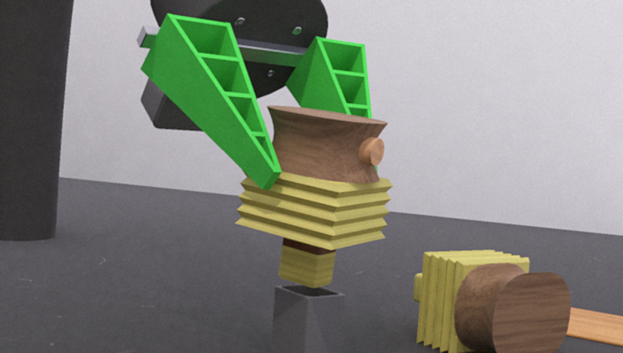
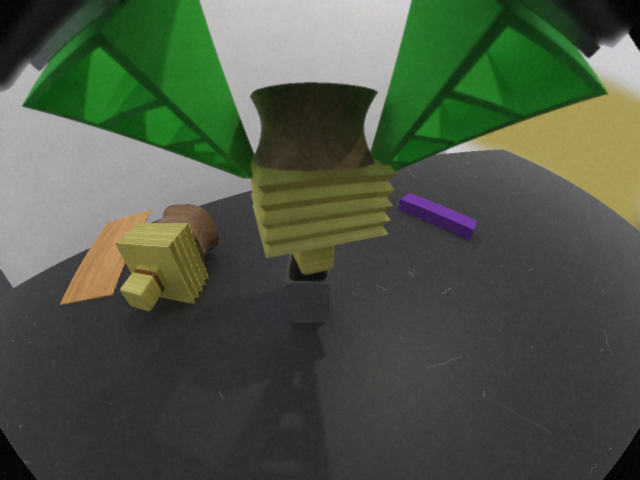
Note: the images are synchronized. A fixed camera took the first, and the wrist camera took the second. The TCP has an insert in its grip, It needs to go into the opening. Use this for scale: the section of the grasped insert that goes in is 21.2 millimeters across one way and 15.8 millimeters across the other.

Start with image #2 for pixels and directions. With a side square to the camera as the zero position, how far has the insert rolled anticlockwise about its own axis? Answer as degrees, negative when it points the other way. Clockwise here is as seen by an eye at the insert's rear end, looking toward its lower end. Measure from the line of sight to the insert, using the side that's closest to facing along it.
17
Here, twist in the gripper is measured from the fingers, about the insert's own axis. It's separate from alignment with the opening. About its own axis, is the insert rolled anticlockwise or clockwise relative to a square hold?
anticlockwise
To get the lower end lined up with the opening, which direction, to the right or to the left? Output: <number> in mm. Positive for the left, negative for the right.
1.8
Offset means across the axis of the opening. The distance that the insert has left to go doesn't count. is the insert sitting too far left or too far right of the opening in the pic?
too far right
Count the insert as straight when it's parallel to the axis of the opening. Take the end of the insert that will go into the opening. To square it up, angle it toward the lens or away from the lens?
Away from the lens
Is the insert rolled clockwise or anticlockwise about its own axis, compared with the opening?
anticlockwise
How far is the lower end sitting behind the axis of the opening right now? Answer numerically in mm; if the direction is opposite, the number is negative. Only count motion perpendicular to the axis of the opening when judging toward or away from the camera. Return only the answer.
-2.2
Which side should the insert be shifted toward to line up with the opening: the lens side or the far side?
the far side
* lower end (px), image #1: (304, 280)
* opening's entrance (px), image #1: (310, 290)
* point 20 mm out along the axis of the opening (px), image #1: (313, 247)
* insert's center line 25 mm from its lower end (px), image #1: (311, 227)
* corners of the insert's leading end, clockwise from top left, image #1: (277, 277), (296, 272), (331, 283), (313, 288)
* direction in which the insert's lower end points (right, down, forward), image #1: [-0.13, 0.98, 0.15]
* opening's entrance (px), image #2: (308, 264)
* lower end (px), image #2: (311, 260)
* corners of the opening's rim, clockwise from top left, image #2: (293, 249), (325, 249), (326, 280), (288, 280)
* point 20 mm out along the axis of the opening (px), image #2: (307, 231)
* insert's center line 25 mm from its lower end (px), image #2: (310, 214)
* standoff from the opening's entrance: 4.4 mm
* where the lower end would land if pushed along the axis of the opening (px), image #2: (312, 266)
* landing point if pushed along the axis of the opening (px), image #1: (304, 289)
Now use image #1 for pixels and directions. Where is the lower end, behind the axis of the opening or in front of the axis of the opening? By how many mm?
0.5 mm behind
